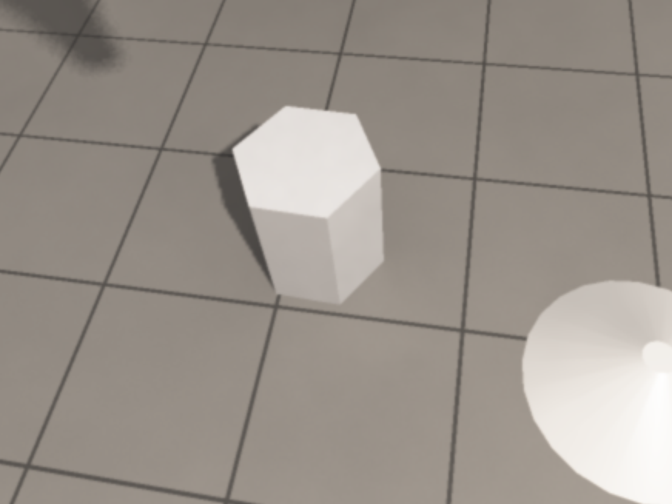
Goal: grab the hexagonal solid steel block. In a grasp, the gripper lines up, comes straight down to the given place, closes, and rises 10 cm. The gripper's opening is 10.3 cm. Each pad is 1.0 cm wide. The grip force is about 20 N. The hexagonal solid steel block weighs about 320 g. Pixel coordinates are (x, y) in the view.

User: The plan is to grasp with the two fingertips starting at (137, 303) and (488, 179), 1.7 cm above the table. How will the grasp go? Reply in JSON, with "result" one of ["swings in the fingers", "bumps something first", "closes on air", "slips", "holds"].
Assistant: {"result": "holds"}
